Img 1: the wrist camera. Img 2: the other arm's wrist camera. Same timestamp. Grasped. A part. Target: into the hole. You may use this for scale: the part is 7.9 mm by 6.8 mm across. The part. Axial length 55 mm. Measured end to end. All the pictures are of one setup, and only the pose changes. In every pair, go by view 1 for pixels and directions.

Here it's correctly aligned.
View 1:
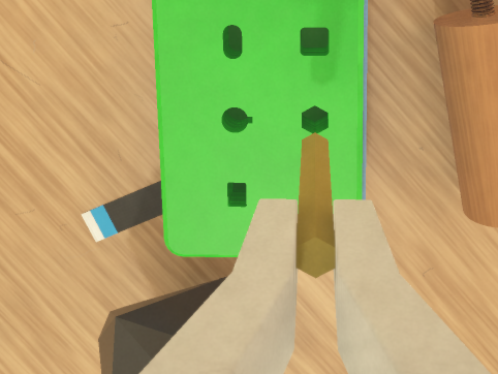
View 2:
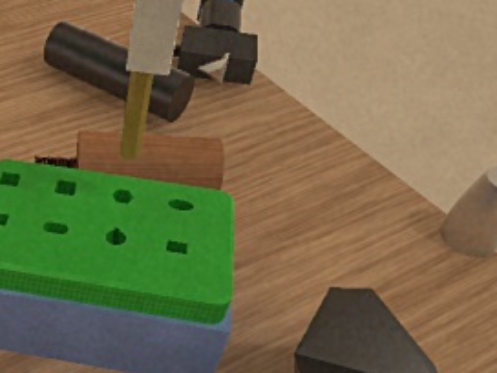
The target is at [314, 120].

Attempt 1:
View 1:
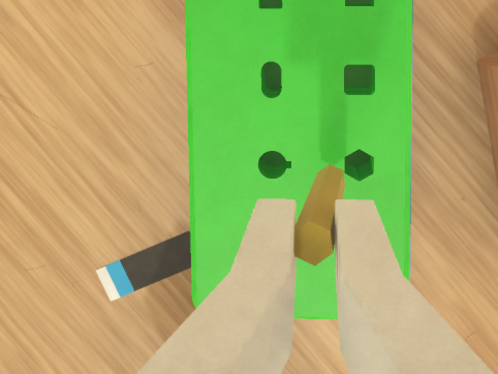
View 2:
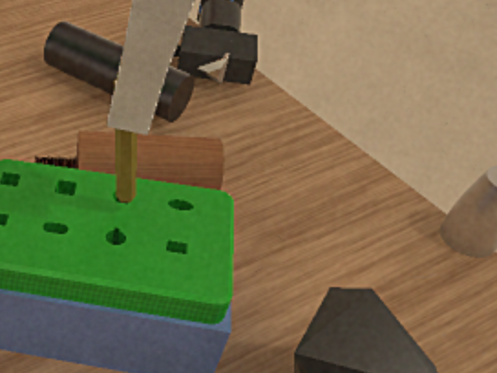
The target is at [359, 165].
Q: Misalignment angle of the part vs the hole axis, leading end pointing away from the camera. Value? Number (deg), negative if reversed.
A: 7.1
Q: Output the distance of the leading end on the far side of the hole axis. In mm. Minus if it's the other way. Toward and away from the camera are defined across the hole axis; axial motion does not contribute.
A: 0
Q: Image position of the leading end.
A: [331, 178]
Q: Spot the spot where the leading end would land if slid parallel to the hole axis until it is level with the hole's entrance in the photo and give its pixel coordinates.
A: [330, 169]
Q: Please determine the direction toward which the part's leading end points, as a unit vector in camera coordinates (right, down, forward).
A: [0.13, 0.02, 0.99]

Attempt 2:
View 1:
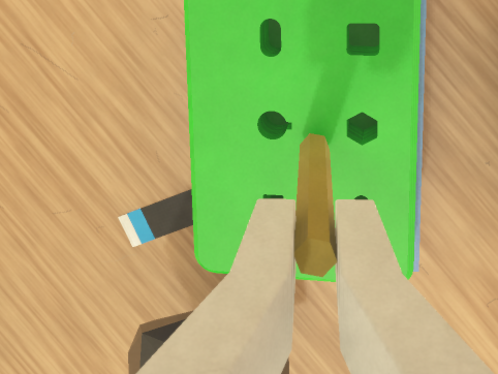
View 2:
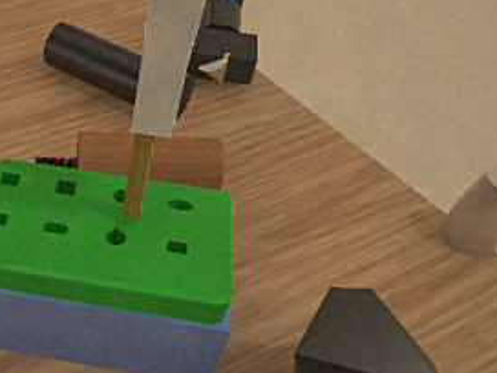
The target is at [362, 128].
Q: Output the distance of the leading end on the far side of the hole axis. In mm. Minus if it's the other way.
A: 7
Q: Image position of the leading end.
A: [314, 146]
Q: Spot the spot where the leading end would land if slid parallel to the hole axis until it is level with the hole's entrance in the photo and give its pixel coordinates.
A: [315, 143]
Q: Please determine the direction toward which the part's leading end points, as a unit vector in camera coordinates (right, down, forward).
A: [0.05, -0.18, 0.98]

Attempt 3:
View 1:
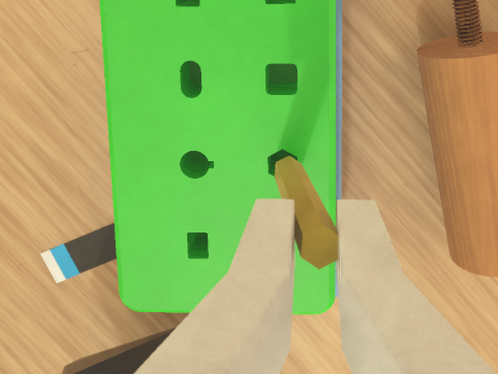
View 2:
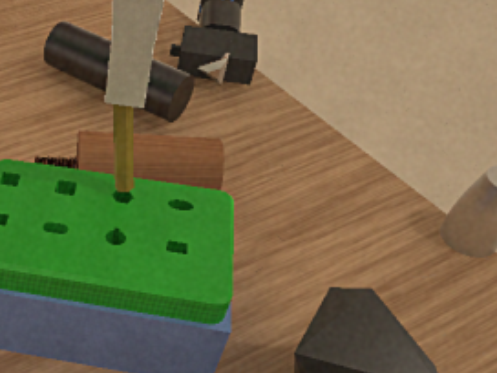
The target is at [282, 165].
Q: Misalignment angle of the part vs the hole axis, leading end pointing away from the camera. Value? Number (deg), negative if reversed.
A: 9.4
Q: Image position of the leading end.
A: [288, 170]
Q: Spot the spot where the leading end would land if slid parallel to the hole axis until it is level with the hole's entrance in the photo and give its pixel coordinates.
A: [288, 165]
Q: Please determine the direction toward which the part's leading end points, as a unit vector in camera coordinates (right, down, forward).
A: [-0.10, -0.03, 0.99]
